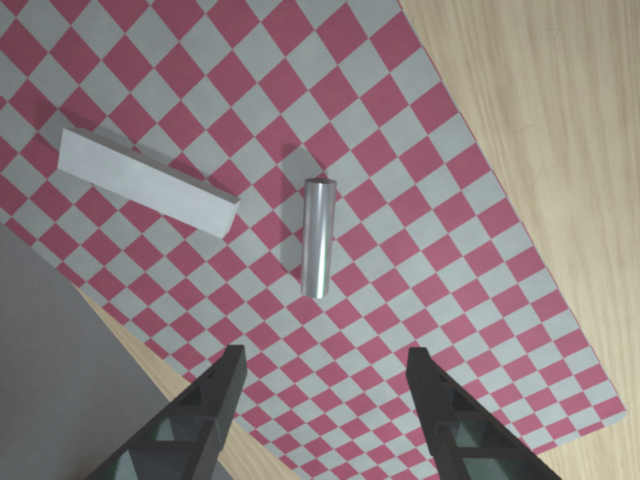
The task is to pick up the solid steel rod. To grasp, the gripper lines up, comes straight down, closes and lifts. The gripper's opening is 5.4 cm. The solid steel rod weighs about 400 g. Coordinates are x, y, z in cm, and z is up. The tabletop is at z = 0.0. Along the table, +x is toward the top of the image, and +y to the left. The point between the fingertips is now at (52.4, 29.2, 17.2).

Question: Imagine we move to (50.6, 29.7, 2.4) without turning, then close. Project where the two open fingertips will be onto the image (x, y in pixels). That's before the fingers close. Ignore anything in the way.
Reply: (287, 245) and (353, 246)

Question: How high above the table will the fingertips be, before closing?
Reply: 2.4 cm

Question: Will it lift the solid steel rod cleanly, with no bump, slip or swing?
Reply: No

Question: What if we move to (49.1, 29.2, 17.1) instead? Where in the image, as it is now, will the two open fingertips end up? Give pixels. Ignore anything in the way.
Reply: (254, 427) and (397, 430)

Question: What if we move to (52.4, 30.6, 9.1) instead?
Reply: (257, 260) and (349, 260)

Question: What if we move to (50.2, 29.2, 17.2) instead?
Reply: (251, 407) and (400, 410)

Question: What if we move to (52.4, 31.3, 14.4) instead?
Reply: (213, 310) and (339, 311)
